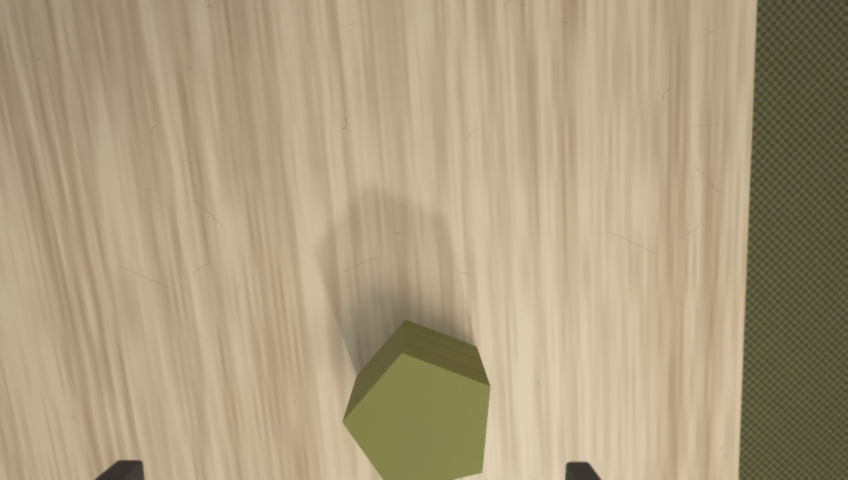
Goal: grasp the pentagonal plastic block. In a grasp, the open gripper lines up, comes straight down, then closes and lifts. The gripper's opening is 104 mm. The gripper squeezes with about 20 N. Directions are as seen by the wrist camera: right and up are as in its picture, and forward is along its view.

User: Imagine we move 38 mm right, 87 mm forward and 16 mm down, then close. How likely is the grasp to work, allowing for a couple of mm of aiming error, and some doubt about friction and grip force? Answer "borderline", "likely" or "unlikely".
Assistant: unlikely

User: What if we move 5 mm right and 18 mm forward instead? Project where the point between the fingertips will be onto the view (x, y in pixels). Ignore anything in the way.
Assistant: [384, 443]

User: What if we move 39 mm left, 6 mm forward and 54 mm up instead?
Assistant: [212, 259]

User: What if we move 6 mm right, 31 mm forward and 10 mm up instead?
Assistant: [391, 392]

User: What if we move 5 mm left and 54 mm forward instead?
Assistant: [366, 398]

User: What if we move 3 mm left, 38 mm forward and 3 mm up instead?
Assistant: [366, 407]

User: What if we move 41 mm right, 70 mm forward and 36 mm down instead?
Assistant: [483, 471]
